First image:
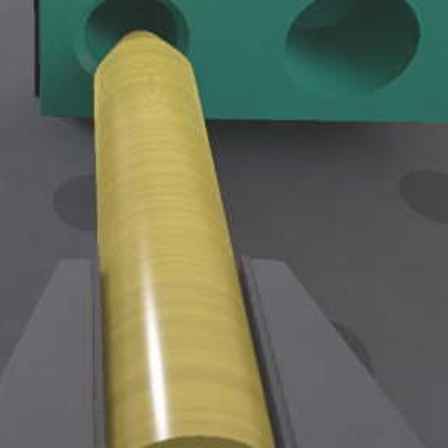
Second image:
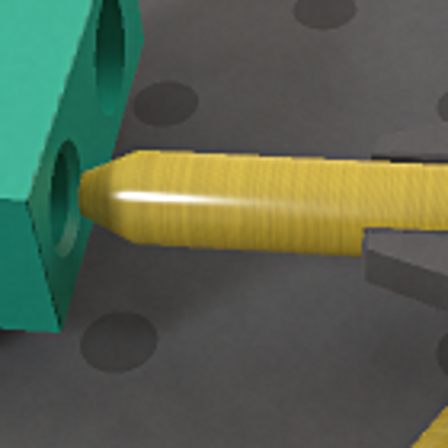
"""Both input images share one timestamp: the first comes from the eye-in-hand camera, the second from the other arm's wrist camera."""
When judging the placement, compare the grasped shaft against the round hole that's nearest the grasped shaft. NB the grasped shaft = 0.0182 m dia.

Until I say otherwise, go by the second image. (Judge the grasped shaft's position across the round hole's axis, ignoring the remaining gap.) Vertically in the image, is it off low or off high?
High
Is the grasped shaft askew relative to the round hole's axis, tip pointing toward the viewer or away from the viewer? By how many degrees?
0 deg
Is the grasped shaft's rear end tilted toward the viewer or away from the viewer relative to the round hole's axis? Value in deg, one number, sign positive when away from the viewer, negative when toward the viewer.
0
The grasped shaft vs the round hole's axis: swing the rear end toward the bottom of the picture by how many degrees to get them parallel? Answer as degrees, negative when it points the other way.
0
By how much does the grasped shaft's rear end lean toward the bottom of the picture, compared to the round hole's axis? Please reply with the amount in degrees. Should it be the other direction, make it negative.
0
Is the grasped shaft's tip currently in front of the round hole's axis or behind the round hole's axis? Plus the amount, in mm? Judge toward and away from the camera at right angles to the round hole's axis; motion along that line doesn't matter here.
behind, 1.0 mm
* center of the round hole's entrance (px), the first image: (131, 40)
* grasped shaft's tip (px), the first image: (140, 50)
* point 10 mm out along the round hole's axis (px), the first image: (134, 70)
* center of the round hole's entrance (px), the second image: (66, 198)
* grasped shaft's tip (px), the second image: (84, 194)
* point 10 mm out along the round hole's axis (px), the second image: (116, 201)
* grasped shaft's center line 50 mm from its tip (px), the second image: (341, 208)
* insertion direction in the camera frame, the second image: [-0.99, -0.06, 0.15]
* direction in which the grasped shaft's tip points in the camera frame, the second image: [-0.99, -0.06, 0.15]
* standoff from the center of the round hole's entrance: 3.3 mm
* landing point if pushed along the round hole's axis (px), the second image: (68, 193)
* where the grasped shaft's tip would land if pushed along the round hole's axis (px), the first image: (139, 40)
